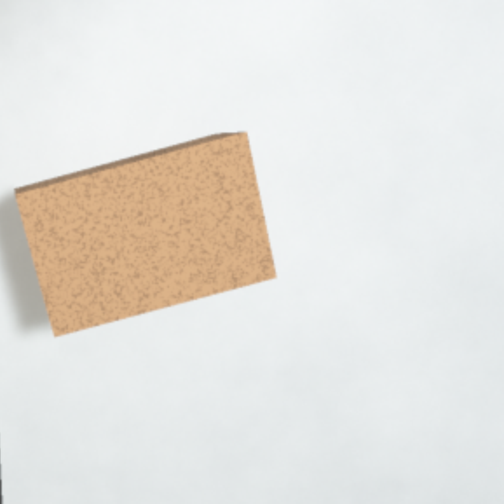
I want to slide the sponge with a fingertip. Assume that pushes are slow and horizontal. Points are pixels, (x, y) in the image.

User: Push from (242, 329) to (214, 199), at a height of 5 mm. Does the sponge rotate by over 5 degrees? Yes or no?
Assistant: Yes
